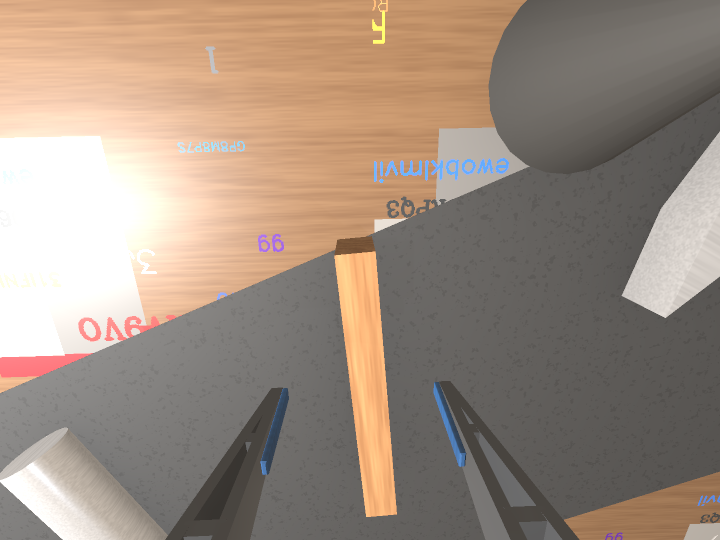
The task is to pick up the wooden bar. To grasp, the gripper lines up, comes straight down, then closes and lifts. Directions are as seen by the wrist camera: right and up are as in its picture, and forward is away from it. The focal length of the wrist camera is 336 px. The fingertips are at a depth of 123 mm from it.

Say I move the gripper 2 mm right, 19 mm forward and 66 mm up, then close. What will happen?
The fingers miss it, and close on air.

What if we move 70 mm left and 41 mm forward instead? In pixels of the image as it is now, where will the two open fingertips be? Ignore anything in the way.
(161, 362) and (271, 357)

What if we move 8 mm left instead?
(267, 392) and (412, 387)

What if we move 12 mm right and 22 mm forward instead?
(328, 374) and (451, 369)

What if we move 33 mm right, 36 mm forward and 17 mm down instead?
(374, 401) and (486, 396)

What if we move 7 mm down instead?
(288, 412) and (433, 406)

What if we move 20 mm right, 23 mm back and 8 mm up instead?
(339, 394) and (517, 386)

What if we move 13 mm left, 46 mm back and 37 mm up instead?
(187, 305) and (420, 297)
